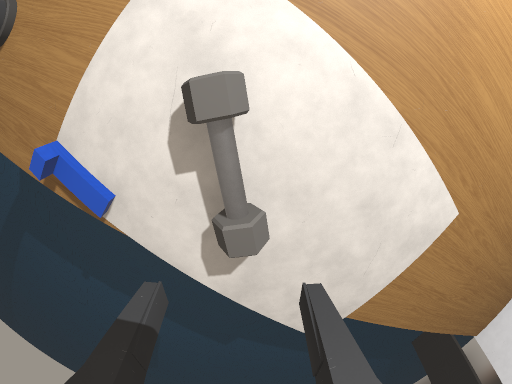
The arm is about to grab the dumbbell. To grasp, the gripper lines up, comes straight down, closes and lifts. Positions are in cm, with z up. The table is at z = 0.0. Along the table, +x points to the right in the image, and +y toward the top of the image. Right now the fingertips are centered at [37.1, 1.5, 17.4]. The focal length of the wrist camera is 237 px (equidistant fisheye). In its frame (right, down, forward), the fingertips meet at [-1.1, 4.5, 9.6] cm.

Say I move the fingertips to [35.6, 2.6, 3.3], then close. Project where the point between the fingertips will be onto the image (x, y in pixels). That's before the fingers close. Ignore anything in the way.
[225, 171]

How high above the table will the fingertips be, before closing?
3.3 cm

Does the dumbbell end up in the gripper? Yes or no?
No
